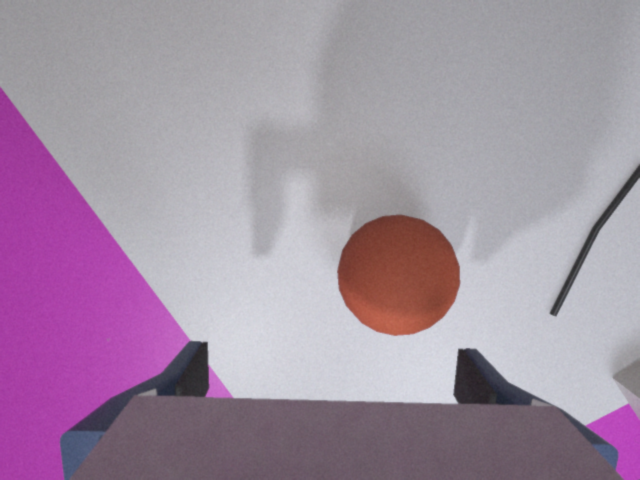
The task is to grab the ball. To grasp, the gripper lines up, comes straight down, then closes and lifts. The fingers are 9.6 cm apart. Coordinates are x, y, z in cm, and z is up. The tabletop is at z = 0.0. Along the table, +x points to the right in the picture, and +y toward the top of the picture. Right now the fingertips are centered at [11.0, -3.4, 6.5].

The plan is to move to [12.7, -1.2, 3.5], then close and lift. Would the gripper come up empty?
No.

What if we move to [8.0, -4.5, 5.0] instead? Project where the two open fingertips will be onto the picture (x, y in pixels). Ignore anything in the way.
[151, 370] and [373, 376]

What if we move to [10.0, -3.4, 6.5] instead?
[185, 365] and [431, 371]

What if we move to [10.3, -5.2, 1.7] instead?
[223, 348] and [409, 353]
